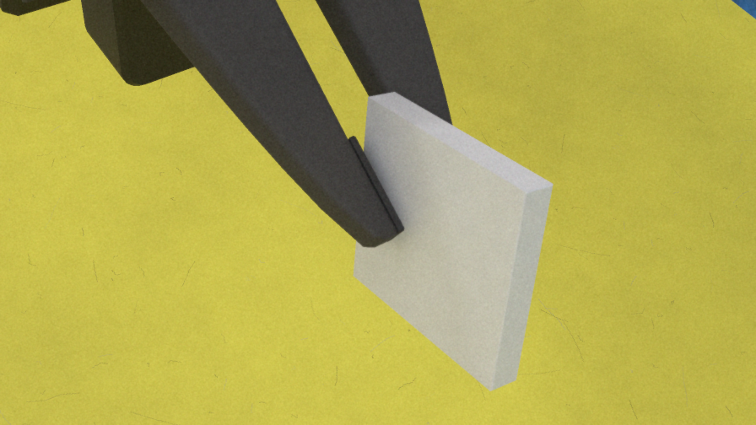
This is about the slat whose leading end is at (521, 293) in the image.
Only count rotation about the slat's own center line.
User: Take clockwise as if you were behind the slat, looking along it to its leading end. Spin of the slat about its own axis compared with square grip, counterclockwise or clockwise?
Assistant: Counterclockwise
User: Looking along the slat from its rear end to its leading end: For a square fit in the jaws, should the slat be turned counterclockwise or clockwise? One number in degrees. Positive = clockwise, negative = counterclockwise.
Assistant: 11
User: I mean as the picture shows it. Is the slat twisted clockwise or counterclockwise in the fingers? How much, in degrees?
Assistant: Clockwise, 11°
